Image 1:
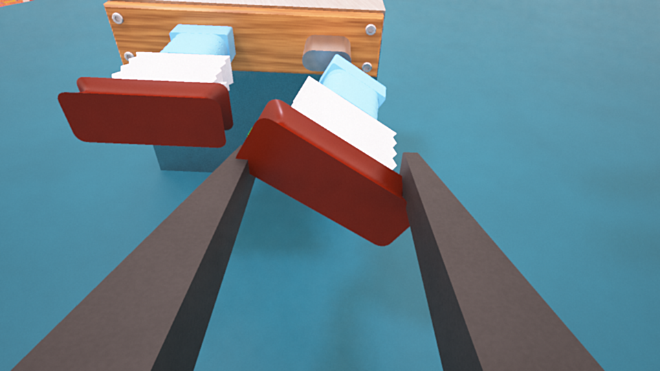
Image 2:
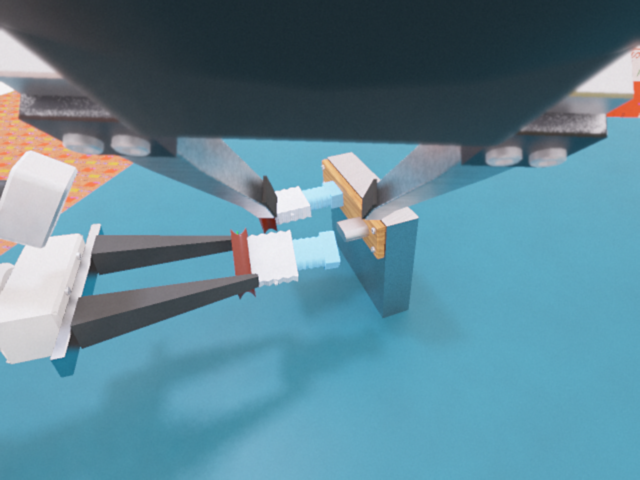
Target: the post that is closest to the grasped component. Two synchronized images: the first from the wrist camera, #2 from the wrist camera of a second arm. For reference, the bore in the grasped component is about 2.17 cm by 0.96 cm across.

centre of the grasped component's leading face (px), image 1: (353, 83)
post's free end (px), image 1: (326, 61)
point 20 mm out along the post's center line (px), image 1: (325, 81)
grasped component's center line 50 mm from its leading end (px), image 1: (339, 142)
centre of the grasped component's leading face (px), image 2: (335, 249)
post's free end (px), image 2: (341, 232)
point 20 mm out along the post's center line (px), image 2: (316, 238)
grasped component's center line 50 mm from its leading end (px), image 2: (269, 259)
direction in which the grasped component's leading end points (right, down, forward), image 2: [0.97, -0.14, 0.18]
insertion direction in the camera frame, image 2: [0.94, -0.25, 0.24]
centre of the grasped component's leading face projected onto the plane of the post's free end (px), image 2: (346, 246)
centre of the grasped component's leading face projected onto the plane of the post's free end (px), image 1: (352, 74)
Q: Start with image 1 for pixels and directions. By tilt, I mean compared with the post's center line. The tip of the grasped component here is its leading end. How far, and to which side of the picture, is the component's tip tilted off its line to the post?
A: 6° to the right
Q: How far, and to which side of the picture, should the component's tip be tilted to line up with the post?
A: 6° to the left
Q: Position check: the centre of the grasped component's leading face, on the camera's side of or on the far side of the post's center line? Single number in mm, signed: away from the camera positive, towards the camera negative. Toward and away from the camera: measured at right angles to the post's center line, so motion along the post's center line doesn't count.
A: 6.0
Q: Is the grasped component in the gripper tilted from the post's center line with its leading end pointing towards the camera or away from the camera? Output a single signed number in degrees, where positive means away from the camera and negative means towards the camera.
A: 3
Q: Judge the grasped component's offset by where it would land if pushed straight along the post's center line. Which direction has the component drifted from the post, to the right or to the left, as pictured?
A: It has drifted to the right.
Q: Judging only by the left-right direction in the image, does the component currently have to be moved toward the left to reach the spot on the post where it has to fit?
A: Yes
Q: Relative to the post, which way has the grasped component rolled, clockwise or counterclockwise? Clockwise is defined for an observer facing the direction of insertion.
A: clockwise
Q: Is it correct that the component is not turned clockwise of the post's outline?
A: No
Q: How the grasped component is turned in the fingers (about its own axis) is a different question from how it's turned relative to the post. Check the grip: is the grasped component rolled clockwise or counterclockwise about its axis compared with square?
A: clockwise
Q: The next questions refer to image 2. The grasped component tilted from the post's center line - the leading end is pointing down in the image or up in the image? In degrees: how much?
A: down, 7 deg
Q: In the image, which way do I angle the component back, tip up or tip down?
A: Tip up
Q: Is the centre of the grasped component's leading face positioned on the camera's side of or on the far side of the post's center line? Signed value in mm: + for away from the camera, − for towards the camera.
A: -5.6
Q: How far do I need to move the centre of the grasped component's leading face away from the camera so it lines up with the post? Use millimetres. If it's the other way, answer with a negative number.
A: 5.6
